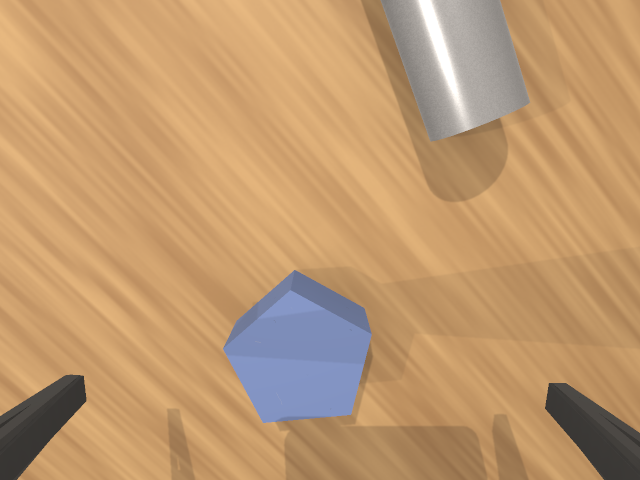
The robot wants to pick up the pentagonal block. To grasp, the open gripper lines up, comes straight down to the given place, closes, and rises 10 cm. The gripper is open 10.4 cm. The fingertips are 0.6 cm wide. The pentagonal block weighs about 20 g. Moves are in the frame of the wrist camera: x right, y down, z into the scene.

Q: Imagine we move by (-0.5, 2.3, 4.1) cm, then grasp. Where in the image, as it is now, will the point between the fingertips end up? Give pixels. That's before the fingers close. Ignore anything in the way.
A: (302, 415)

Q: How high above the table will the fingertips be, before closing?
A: 0.6 cm

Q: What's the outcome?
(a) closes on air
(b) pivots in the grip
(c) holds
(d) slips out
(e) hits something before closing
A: a
